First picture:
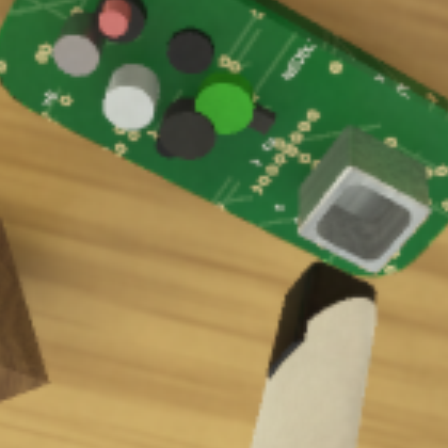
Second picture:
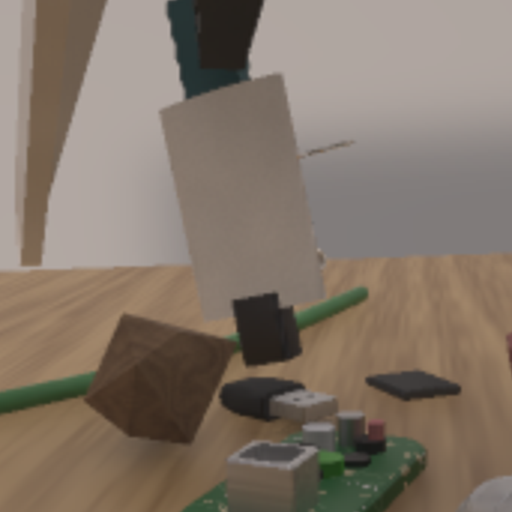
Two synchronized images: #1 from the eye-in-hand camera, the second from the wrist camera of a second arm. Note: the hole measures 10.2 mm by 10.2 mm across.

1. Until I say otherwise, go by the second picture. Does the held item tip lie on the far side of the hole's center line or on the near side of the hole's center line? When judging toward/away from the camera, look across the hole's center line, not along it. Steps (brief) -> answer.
The second picture: leading end at (274, 361), hole at (272, 452)
The first picture: leading end at (330, 292), hole at (363, 223)
Let g be the gap along the axis, d the offset away from the second picture's camera, and s the offset to the right in the second picture
s ≈ 0.9 mm
In the second picture it looks 16.7 mm out along the axis: 0.96 g + 0.29 d = 16.7
In the first picture it looks -4.1 mm across the axis (right is positive): -0.98 d + 0.21 s = -4.1
Solving: g = 16.1 mm, d = 4.4 mm
Answer: far side
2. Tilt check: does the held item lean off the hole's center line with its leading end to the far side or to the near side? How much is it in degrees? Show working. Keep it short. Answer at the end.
If it were straight, the held item would be seen about 78° from end-on
It's seen about 85° from end-on
Its back end leans 85 - 78 = 7° to the far side, so its leading end points to the near side
Answer: near side, 7°
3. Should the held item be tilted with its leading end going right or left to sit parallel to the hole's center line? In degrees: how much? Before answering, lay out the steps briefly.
Leading end at (274, 361)
50 mm back along its center line: (218, 89)
If it were straight, that would be at (265, 77)
The difference has a component of 48.2 px left
At about 5.81 px/mm, that's 48.2 / 5.81 = 8.3 mm
Its back end leans asin(8.3 / 50) = 10° that way, so its leading end points right
Answer: left, 10°
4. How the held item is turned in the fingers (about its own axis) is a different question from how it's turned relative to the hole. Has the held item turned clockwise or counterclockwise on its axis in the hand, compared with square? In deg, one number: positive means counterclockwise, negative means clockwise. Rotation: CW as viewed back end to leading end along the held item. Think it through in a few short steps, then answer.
Across its leading end, its midline runs from (252, 364) to (296, 357)
Square in the fingers, that would run from (250, 365) to (297, 356)
So it's rolled about 25° clockwise
Answer: -25
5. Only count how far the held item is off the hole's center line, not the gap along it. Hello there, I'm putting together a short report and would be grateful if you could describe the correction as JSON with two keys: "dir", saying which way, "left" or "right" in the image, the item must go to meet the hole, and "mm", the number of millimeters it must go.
{"dir": "left", "mm": 0.9}
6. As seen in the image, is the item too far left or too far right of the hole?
Too far right
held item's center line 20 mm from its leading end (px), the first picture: (303, 429)
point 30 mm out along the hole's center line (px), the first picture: (368, 384)
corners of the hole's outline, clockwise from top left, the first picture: (352, 179), (418, 214), (373, 265), (309, 232)
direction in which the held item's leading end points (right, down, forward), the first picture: [0.21, -0.70, 0.68]
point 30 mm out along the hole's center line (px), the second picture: (266, 289)
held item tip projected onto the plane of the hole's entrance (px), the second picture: (276, 445)
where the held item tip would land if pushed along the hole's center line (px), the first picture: (331, 213)
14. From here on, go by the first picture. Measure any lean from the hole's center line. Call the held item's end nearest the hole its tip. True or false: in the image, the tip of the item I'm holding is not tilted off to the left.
True
